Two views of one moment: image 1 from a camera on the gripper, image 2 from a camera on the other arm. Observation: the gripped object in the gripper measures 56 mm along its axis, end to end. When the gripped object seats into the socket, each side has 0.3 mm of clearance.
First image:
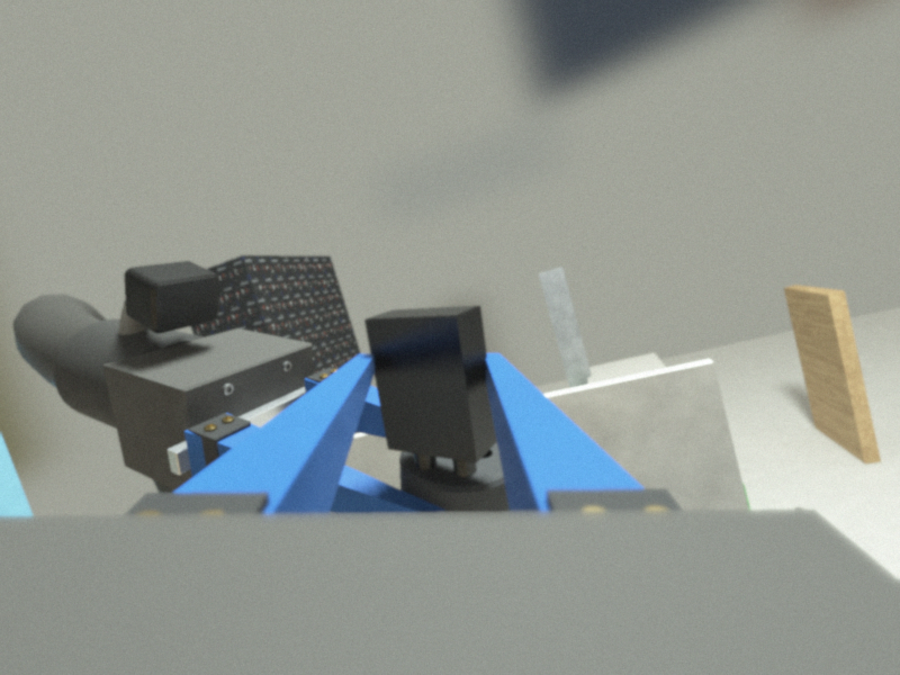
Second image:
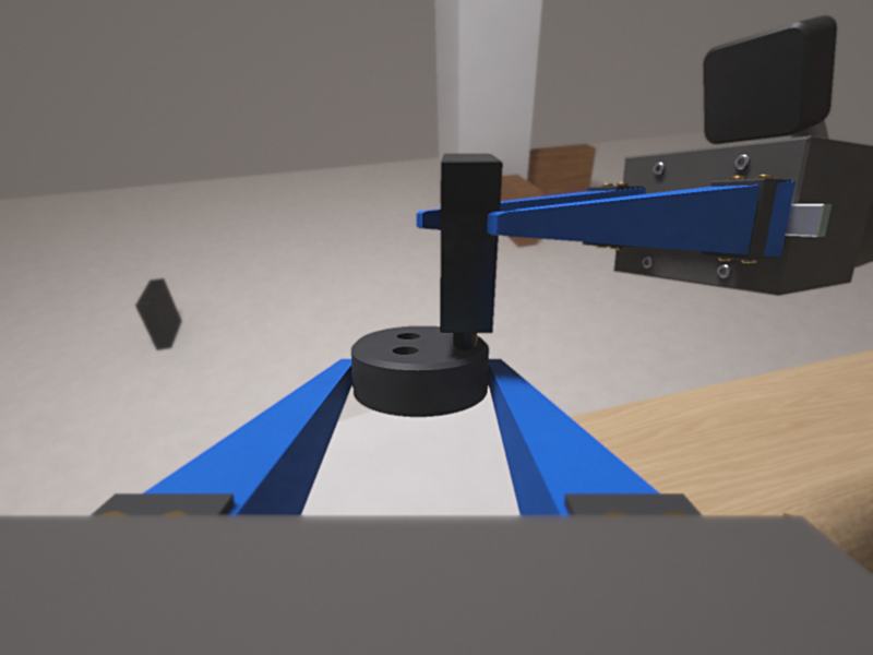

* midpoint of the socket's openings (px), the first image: (462, 447)
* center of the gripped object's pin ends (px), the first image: (445, 469)
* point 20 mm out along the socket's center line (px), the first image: (463, 399)
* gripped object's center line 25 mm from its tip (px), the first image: (435, 401)
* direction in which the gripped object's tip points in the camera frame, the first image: [0.14, 0.97, 0.21]
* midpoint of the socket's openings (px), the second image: (407, 342)
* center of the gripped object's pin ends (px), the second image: (464, 334)
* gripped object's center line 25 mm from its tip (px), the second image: (466, 262)
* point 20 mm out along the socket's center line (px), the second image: (405, 282)
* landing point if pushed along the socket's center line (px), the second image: (464, 340)
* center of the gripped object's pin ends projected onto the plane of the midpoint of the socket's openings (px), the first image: (445, 473)
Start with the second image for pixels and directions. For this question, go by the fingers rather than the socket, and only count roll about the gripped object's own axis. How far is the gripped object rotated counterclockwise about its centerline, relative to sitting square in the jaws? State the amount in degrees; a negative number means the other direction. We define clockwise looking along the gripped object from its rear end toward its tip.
-31
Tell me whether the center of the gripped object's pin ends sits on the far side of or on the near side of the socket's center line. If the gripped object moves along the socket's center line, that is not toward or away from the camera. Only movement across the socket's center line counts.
far side
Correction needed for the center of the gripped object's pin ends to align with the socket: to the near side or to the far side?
near side
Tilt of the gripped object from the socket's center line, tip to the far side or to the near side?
far side
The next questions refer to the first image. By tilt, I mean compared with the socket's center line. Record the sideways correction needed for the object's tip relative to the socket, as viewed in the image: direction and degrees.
Left, 8°
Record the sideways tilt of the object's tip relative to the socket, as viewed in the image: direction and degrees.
Right, 8°
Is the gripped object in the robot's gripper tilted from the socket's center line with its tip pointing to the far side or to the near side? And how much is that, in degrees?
4° to the near side
